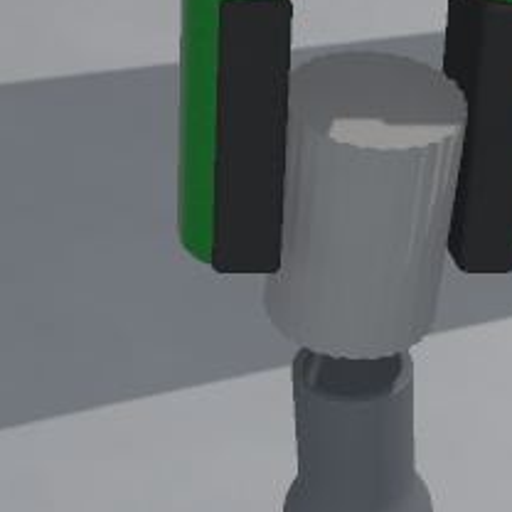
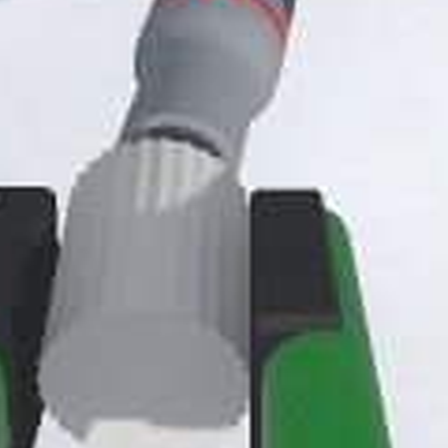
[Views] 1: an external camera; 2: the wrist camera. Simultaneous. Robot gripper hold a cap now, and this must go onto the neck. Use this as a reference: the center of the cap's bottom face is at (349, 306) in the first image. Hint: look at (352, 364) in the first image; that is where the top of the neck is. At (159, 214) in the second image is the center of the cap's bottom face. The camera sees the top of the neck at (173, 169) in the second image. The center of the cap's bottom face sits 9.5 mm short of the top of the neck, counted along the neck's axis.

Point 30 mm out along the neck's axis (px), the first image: (345, 167)
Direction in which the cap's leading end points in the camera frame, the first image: [-0.09, 0.70, 0.71]
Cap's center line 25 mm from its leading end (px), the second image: (146, 356)
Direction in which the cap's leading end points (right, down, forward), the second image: [0.00, -0.49, 0.87]
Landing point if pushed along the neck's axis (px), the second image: (173, 170)
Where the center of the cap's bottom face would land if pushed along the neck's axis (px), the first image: (351, 365)

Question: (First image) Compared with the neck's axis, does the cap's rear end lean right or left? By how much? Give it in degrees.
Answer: Right, 7°

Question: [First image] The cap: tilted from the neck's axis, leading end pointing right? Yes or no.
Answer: No

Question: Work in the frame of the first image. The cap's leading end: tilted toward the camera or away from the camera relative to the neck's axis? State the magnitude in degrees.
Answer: Toward, 1°

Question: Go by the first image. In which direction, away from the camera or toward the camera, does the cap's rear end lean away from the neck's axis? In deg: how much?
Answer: Away, 1°

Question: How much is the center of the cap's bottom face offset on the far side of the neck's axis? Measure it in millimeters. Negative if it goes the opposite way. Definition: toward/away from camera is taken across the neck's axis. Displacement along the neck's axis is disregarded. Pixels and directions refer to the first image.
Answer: -0.1

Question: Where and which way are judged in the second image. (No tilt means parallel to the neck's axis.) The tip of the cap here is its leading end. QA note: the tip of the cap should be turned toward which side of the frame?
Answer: Right

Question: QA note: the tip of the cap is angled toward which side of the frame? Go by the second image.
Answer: Left
